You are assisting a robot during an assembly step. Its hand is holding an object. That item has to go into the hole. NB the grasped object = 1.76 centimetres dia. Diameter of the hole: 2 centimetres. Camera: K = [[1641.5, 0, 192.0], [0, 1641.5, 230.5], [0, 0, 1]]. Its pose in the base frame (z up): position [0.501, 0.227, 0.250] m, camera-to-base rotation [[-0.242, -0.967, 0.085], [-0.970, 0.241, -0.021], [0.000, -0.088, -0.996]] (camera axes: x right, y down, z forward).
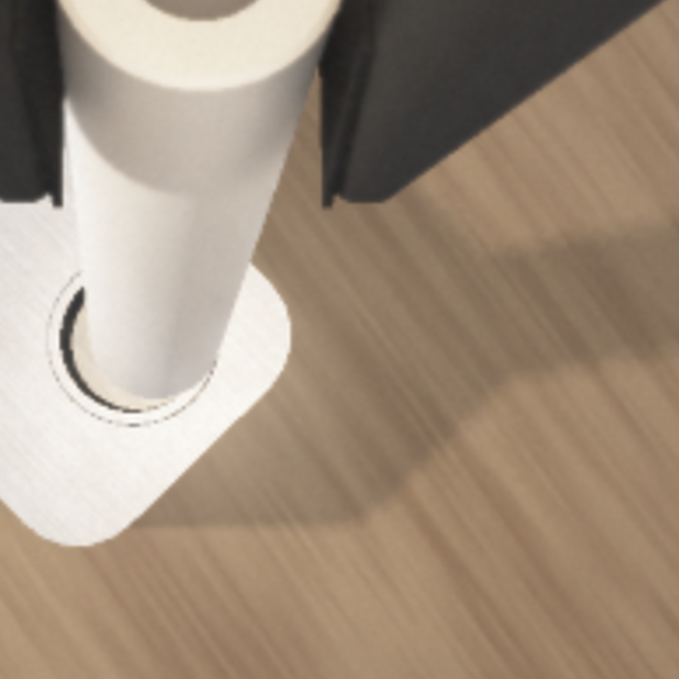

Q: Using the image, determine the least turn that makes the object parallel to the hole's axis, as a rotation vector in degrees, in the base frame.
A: [-4, -8, 0]
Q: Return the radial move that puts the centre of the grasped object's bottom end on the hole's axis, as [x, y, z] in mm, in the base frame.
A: [0.2, 3.2, 0.0]
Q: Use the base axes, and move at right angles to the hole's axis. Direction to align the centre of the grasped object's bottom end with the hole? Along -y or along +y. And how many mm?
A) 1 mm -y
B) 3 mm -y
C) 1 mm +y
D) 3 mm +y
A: D
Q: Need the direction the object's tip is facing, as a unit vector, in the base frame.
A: [-0.14, 0.08, -0.99]
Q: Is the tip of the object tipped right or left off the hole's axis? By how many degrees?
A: 2° left
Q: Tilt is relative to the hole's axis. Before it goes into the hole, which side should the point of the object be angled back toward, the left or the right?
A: It should be angled back toward the right.
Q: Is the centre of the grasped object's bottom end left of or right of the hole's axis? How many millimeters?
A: 3 mm right
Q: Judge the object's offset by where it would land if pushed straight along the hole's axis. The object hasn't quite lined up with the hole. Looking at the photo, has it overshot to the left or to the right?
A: It has overshot to the right.
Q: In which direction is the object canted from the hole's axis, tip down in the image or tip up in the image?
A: down
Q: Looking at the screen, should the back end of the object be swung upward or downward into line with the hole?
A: downward
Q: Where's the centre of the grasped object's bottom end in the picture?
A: x=155, y=333
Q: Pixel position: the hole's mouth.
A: x=133, y=338
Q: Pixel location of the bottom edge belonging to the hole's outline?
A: x=132, y=412
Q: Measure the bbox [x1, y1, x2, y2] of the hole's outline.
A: [60, 265, 206, 412]
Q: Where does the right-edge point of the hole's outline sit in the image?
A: x=206, y=338
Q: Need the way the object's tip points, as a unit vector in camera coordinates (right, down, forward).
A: [-0.04, 0.24, 0.97]
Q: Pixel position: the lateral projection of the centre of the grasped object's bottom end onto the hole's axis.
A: x=132, y=338
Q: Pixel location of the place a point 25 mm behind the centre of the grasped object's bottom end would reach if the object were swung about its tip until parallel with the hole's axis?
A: x=151, y=328
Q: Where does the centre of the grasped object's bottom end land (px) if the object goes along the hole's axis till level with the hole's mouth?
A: x=156, y=334
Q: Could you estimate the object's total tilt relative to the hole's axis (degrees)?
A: 9
